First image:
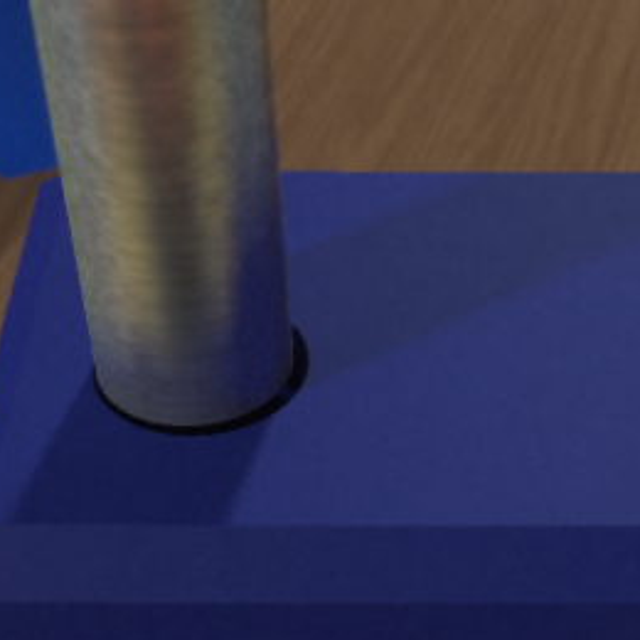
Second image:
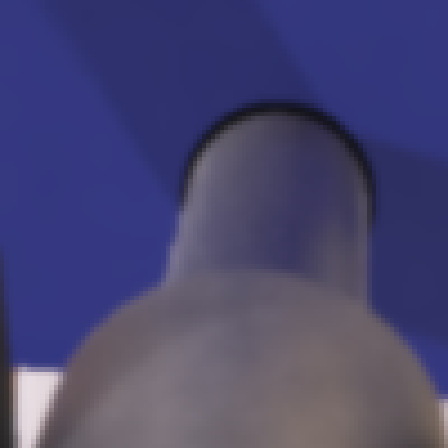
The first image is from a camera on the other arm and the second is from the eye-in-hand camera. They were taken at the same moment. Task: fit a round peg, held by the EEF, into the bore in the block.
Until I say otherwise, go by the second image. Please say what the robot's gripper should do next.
It's lined up and straight, so push it straight in.
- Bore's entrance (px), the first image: (201, 363)
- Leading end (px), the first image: (195, 360)
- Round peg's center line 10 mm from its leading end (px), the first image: (165, 122)
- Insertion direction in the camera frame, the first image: [0.00, 0.68, 0.73]
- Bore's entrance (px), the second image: (278, 198)
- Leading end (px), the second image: (277, 203)
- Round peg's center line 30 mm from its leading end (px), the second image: (254, 392)
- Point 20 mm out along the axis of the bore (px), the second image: (264, 312)
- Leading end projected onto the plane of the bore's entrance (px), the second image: (277, 203)
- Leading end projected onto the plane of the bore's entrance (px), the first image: (195, 363)
